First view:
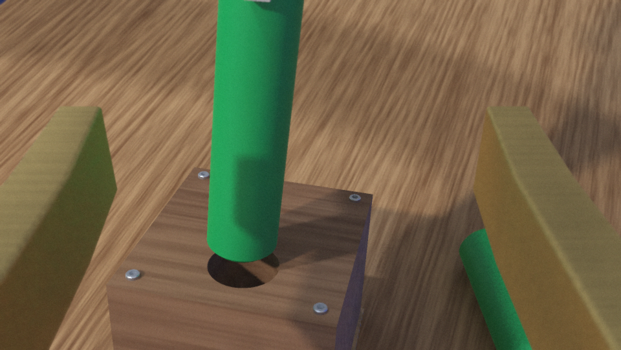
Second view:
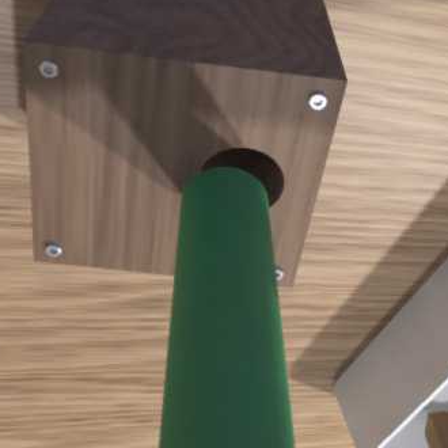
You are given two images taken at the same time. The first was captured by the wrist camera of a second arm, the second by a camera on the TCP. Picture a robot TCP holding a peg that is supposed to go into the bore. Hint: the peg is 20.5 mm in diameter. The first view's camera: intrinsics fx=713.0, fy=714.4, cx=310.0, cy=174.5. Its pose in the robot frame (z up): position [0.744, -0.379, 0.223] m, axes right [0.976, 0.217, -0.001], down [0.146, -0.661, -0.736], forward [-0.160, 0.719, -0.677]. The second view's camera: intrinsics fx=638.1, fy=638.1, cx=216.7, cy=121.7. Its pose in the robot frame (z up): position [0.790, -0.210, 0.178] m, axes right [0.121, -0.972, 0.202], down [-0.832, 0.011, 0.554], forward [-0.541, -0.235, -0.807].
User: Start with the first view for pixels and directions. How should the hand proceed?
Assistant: Swing the peg's tail end 4 deg left, pivoting on its leading end. Shift the peg 1 mm right and 4 mm toward the camera. Then slide it straight in.
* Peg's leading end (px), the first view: [241, 244]
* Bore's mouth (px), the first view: [243, 265]
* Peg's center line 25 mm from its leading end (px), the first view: [247, 172]
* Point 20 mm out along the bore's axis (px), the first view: [243, 207]
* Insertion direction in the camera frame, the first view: [-0.05, 0.87, 0.49]
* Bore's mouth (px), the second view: [240, 183]
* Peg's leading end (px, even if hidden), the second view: [224, 198]
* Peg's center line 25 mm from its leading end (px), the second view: [225, 271]
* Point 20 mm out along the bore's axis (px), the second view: [241, 241]
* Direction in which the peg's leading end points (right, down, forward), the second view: [0.00, -0.48, 0.88]
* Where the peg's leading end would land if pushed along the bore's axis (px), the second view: [224, 187]
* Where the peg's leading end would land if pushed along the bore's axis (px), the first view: [241, 257]
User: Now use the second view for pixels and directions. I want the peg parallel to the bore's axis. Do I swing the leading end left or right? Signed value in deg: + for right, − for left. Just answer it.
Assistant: 1
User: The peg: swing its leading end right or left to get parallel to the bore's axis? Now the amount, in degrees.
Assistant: 1 deg right
